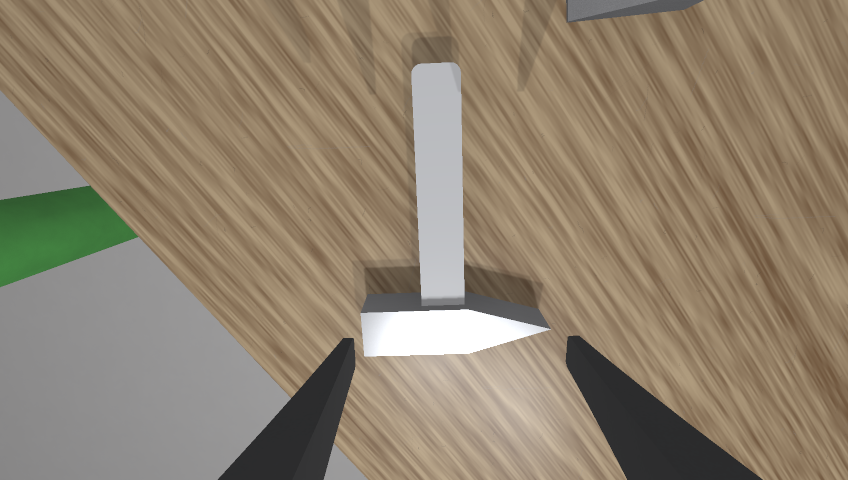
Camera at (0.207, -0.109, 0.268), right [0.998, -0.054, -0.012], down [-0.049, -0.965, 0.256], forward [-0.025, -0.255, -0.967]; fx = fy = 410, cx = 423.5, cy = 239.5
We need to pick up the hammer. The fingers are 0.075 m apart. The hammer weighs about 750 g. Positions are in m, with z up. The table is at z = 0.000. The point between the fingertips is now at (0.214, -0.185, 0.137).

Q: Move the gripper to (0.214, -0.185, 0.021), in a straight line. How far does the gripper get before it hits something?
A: All the way

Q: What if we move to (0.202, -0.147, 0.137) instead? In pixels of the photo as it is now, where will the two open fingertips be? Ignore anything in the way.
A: (306, 251) and (532, 248)

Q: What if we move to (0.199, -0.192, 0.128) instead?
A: (322, 356) and (519, 354)

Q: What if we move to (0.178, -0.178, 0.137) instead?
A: (251, 338) and (463, 336)
